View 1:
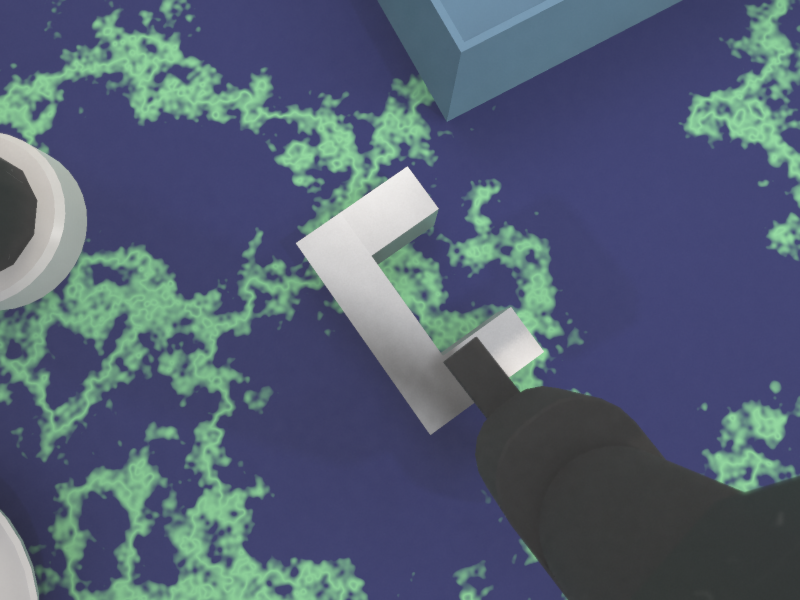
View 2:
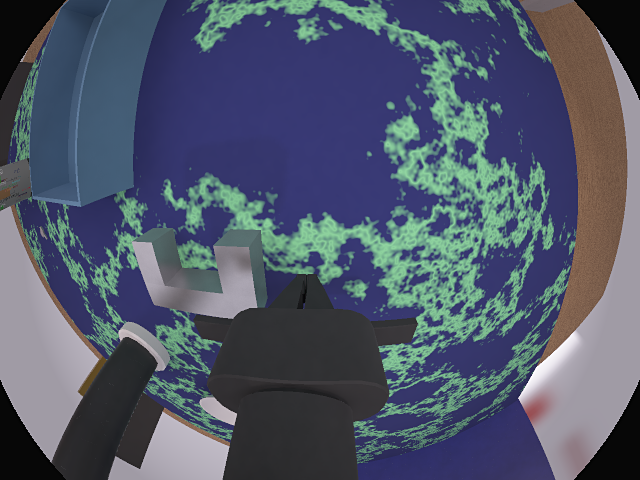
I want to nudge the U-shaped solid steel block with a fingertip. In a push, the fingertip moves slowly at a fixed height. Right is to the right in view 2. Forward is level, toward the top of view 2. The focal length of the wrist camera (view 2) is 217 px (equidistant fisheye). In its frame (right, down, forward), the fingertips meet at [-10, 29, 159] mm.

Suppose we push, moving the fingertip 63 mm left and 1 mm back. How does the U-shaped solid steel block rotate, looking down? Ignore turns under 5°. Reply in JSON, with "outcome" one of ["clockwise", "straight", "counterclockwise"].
{"outcome": "straight"}

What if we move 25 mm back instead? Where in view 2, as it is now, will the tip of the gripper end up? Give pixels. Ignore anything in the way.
[308, 303]

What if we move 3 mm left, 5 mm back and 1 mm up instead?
[303, 284]

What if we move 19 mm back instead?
[307, 298]

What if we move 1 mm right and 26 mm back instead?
[309, 305]
